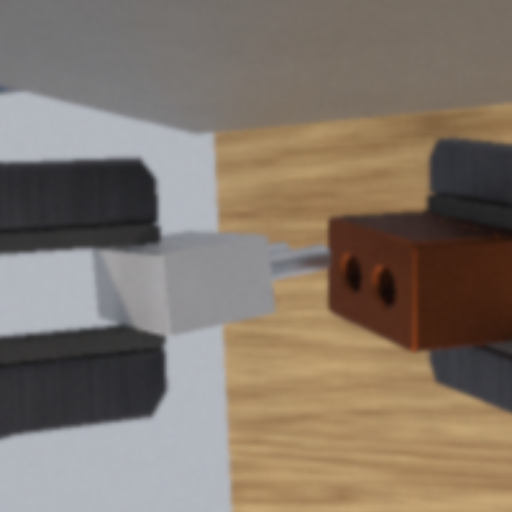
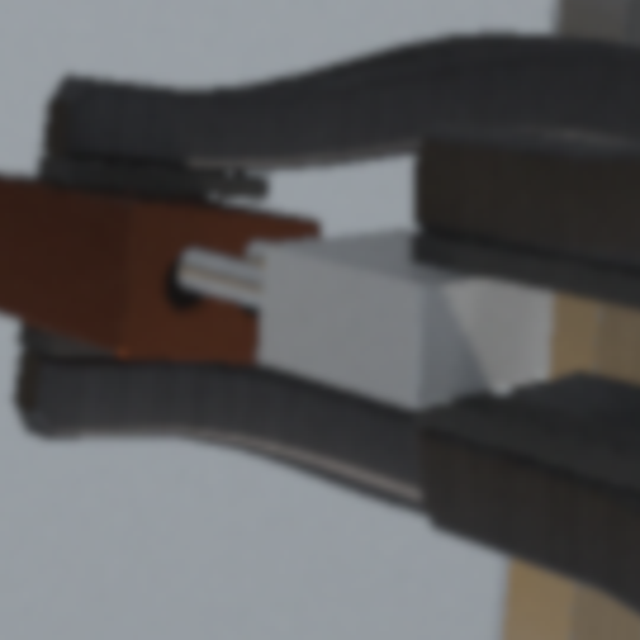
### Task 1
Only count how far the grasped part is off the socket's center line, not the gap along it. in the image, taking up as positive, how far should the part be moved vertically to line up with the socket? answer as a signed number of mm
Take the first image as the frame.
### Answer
-3.8 mm
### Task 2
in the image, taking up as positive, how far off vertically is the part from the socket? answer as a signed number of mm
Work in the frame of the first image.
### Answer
+3.8 mm
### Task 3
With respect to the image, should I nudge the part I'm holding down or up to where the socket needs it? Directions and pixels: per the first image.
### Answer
down
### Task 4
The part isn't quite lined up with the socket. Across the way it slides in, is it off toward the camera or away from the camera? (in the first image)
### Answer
away
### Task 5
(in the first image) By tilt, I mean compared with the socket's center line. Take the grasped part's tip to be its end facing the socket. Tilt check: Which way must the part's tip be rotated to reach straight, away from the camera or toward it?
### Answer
The tip must be rotated 10° toward the camera.
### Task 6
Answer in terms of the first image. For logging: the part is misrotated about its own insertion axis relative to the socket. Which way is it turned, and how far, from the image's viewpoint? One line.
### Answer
counterclockwise 7 degrees
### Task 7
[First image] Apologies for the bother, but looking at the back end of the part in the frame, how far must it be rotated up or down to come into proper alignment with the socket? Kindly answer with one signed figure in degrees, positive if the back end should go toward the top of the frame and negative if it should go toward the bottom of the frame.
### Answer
+5°
